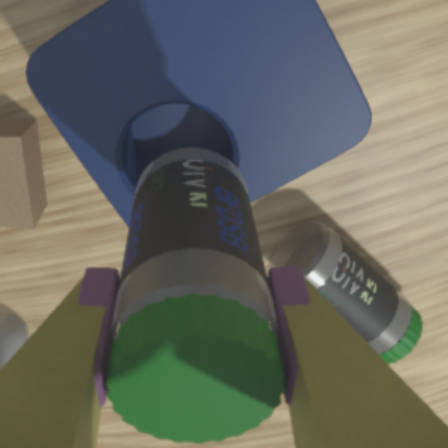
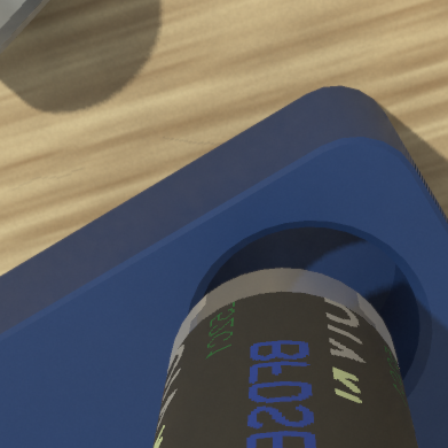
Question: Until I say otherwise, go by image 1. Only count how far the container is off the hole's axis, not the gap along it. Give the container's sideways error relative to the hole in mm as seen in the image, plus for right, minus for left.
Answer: +6.0 mm
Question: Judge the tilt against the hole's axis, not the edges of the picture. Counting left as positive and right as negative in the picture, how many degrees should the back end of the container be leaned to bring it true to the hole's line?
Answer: 2°
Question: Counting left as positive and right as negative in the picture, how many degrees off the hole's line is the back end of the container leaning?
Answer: -2°
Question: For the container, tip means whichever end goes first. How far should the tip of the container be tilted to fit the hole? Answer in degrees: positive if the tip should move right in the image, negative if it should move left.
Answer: +2°
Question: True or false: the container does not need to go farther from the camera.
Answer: True
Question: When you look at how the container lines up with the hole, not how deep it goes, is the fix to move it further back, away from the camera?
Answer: No
